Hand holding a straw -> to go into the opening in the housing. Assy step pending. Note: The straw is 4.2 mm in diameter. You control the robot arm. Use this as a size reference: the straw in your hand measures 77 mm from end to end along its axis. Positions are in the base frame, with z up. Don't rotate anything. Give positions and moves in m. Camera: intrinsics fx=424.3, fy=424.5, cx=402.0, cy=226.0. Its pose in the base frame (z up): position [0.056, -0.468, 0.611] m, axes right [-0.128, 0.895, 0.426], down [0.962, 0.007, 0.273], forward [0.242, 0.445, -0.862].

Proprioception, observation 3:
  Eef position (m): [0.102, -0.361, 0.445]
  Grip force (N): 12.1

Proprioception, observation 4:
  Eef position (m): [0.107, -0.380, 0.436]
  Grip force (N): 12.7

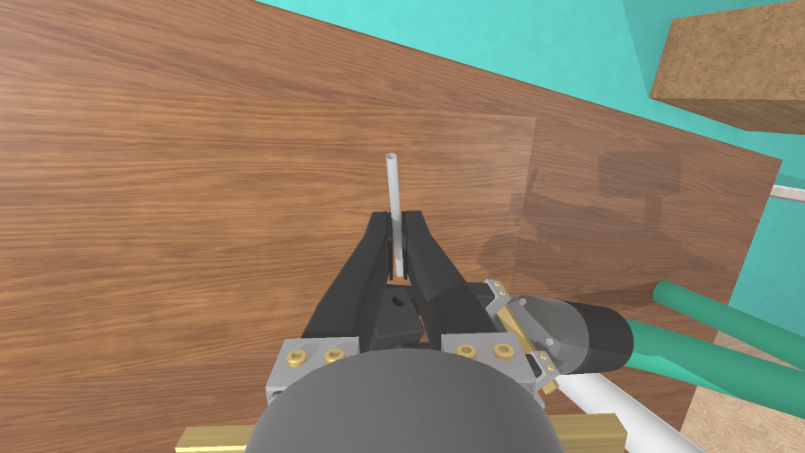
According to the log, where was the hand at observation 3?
[0.102, -0.361, 0.445]

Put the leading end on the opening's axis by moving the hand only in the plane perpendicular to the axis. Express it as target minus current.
[0.004, 0.000, 0.008]

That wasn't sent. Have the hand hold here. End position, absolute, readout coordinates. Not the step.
[0.107, -0.380, 0.436]
